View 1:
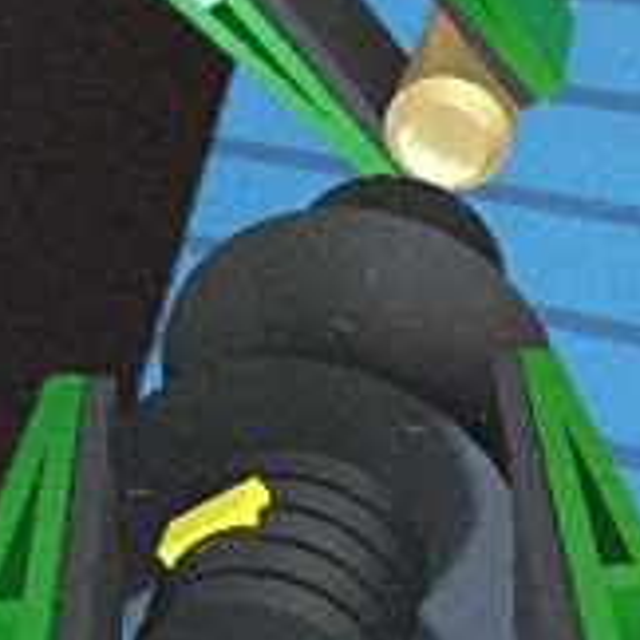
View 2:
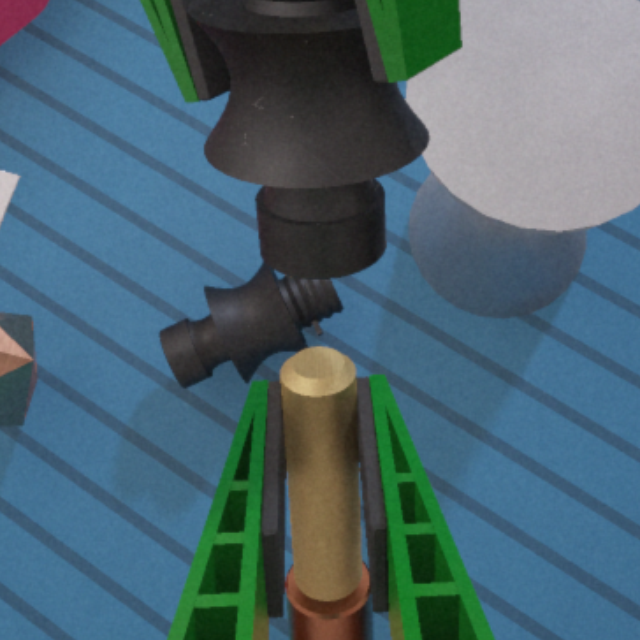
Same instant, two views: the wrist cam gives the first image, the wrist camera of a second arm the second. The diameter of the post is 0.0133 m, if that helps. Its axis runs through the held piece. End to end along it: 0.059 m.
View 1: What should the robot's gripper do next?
Move the held piece 0.22 cm toward the viewer. Then slide it straight on.
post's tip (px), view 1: (443, 143)
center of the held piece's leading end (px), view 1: (396, 270)
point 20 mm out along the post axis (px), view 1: (409, 241)
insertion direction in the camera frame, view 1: [0.23, -0.36, 0.90]
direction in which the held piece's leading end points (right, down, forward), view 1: [0.21, -0.36, 0.91]
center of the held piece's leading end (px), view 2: (323, 247)
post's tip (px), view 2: (317, 362)
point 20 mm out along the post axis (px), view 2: (312, 263)
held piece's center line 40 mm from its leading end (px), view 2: (308, 12)
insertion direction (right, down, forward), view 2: [0.04, 0.91, 0.40]
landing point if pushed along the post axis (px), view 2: (328, 358)
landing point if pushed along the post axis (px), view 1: (435, 159)
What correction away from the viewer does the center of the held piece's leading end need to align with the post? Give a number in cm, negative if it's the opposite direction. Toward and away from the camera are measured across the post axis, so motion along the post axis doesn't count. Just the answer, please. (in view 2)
-0.11
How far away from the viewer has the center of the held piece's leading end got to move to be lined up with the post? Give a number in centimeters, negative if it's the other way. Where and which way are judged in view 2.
-0.11
